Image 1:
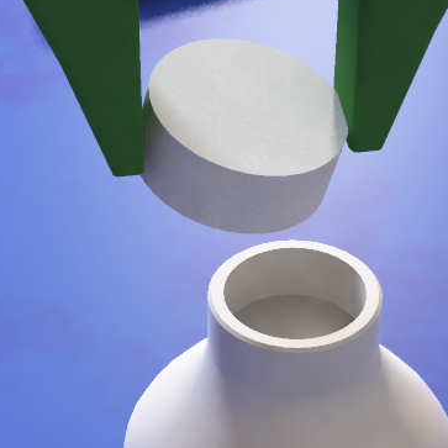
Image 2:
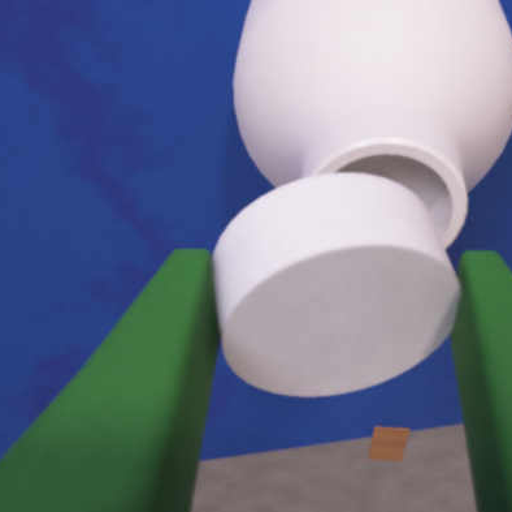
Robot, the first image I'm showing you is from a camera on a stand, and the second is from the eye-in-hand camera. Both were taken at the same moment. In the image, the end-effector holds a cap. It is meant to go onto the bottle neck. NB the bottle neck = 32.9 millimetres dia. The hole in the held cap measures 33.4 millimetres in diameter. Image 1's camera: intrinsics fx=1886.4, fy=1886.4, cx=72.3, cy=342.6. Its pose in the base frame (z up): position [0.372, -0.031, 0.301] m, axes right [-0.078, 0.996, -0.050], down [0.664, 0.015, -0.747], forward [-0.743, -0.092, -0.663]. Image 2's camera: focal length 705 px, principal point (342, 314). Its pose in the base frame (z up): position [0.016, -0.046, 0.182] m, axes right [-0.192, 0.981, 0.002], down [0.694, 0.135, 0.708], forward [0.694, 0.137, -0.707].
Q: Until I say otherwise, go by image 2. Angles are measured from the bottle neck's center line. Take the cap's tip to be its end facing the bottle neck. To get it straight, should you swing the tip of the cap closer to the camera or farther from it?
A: farther
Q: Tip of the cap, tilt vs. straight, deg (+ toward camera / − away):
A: 8.2°
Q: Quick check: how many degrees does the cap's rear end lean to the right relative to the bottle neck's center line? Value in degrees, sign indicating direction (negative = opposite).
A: 12.1
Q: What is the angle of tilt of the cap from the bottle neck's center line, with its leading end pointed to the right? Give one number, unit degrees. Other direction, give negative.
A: -12.1
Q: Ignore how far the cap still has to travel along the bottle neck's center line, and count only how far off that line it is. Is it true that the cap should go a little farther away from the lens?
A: Yes
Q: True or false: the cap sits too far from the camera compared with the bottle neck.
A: False
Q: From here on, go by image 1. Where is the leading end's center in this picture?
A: (229, 164)
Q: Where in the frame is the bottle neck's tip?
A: (294, 292)
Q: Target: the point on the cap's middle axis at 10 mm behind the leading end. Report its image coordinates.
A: (243, 123)
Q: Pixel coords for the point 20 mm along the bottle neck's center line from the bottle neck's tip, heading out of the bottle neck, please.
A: (297, 208)
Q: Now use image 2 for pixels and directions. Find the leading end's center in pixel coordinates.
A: (325, 259)
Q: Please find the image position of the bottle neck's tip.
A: (383, 213)
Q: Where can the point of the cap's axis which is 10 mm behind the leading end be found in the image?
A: (338, 307)
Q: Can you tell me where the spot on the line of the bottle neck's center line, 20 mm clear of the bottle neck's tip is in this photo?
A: (388, 282)
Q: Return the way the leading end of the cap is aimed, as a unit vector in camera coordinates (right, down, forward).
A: [-0.22, -0.78, 0.59]
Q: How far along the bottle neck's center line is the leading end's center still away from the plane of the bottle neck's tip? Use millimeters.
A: 24.7 mm
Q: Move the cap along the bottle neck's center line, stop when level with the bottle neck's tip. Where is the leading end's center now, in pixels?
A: (327, 173)
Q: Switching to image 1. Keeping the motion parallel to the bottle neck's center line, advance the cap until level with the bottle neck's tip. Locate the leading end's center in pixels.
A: (228, 268)
